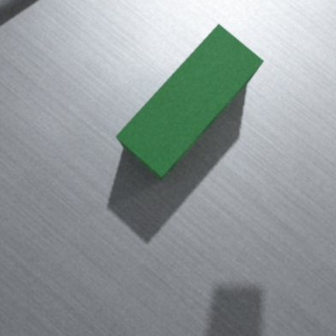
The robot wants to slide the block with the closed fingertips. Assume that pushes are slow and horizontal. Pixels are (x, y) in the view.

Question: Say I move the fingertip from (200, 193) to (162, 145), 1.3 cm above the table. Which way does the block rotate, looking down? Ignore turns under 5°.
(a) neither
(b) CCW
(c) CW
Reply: c
